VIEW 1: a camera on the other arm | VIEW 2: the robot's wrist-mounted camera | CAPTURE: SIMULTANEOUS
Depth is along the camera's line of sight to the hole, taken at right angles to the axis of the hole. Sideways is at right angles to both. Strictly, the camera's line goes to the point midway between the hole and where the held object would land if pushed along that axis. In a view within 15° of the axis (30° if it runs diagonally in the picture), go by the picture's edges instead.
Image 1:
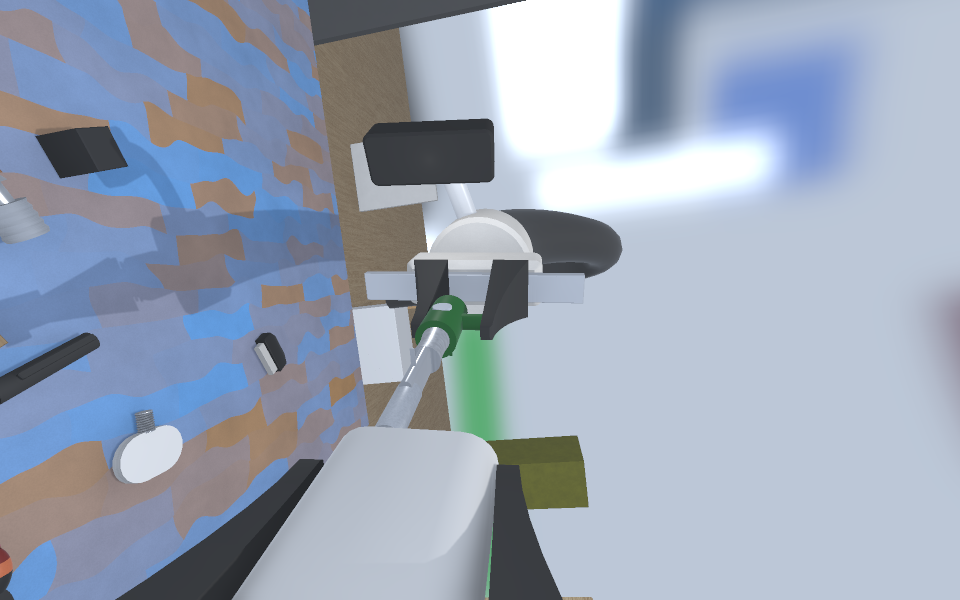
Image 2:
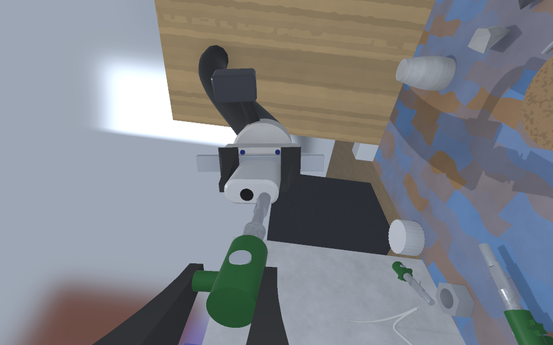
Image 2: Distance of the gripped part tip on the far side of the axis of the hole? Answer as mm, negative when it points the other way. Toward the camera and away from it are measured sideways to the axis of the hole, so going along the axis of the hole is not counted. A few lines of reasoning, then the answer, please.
Image 2: leading end at (264, 197), hole at (246, 194)
Image 1: leading end at (386, 437), hole at (431, 461)
Let g be the gap along the axis, d the offset away from image 2's camera, and s the offset to the right in image 2
s ≈ 12.2 mm
In image 2 it looks -3.1 mm out along the axis: 0.46 g + 0.88 d - 0.07 s = -3.1
In image 1 it looks 2.0 mm out along the axis: 0.68 g - 0.57 d - 0.46 s = 2.0
Solving: g = 6.3 mm, d = -5.8 mm
Answer: -5.8

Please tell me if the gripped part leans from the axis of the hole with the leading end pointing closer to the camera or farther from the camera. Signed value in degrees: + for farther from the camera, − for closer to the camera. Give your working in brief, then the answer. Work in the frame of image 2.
If it were straight, the gripped part would be seen about 27° from end-on
It's seen about 25° from end-on
Its rear end leans 27 - 25 = 2° closer to the camera, so its leading end points farther from the camera
Answer: 2

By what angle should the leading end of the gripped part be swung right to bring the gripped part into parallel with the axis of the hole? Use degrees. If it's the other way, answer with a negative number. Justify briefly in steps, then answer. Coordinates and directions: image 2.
Leading end at (264, 197)
50 mm back along its center line: (251, 241)
If it were straight, that would be at (251, 244)
The difference has a component of 1.1 px left
At about 2.14 px/mm, that's 1.1 / 2.14 = 0.5 mm
Its rear end leans asin(0.5 / 50) = 1° that way, so its leading end points right
Answer: -1
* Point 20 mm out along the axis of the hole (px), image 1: (447, 413)
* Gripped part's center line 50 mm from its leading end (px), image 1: (431, 348)
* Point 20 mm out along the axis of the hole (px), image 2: (240, 208)
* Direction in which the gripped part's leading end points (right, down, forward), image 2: [0.07, -0.31, 0.95]
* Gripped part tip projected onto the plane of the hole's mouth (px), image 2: (265, 193)
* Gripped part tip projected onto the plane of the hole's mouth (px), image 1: (377, 453)
